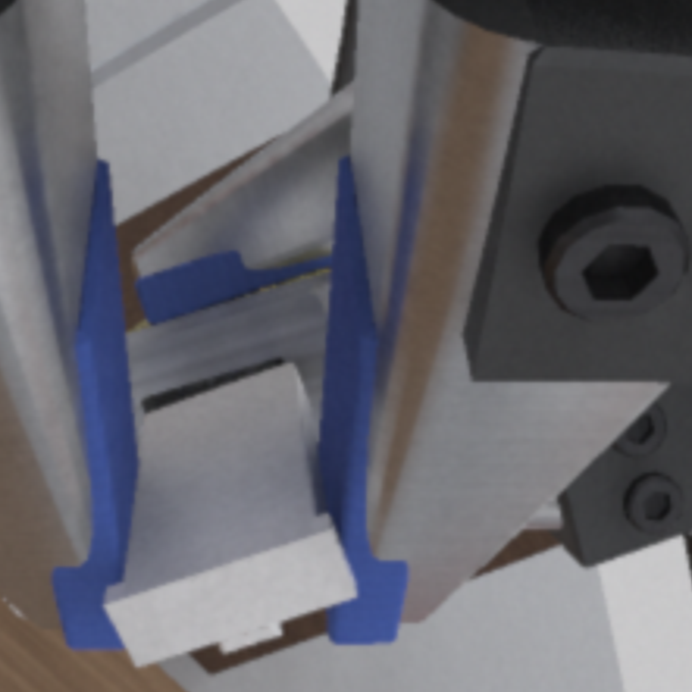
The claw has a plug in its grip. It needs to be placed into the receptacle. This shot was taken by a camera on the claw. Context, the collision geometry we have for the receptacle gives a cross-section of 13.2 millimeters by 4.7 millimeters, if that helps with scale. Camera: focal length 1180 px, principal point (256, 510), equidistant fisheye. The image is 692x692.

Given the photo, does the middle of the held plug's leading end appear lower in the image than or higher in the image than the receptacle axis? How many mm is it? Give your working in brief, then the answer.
Tip at (227, 410), receptacle at (219, 403)
Gap along the axis ≈ 4.4 mm
Pushed straight in, it lands at (237, 397)
Its miss has a component of 6.6 px toward the top of the picture
Scale that way ≈ 11.38 px/mm
Offset = 6.6 / 11.38 = 0.6 mm
So: higher, 0.6 mm
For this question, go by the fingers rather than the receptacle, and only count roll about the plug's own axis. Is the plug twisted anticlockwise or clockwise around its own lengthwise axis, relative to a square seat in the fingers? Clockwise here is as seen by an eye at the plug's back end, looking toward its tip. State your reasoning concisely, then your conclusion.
Across its tip, its midline runs from (153, 437) to (302, 384)
Square in the fingers, that would run from (147, 412) to (307, 409)
So it's rolled about 20° anticlockwise
So: anticlockwise
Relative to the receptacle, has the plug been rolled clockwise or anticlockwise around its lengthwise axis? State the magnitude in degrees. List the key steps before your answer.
Across its tip, its midline runs from (153, 437) to (302, 384)
Matched to the receptacle, that would run from (152, 435) to (303, 385)
So it's rolled about 1° anticlockwise
So: anticlockwise, 1°
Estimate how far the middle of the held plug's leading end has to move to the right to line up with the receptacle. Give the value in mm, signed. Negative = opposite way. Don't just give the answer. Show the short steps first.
Tip at (227, 410), receptacle at (219, 403)
Gap along the axis ≈ 4.4 mm
Pushed straight in, it lands at (237, 397)
Its miss has a component of 18.5 px to the right
Scale that way ≈ 11.56 px/mm
Offset = 18.5 / 11.56 = 1.6 mm
So: -1.6
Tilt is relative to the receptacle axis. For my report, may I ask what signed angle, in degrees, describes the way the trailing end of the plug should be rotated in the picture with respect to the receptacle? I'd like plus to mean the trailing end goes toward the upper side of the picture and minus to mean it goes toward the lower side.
+9°
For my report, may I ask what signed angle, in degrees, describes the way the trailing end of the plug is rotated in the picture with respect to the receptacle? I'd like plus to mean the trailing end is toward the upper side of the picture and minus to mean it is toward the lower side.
-9°
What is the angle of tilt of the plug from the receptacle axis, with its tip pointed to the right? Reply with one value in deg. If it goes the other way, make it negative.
-11
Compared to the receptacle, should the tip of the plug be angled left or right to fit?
Right.
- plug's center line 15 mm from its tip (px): (228, 497)
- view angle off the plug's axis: 24°
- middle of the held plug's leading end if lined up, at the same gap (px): (208, 416)
